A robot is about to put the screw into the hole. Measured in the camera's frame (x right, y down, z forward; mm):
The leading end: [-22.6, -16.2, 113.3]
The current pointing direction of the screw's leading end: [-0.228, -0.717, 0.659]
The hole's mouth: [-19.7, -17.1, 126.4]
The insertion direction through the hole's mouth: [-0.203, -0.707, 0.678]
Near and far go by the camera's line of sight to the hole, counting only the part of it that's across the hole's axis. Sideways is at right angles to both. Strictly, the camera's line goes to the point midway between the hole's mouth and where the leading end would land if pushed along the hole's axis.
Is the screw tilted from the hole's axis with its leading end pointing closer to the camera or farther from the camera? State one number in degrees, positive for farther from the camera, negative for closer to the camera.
-1

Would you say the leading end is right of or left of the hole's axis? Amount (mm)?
5 mm left

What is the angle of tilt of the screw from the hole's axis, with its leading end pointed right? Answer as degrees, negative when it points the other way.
-1

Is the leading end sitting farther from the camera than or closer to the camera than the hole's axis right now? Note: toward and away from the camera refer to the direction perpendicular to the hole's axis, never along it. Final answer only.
closer
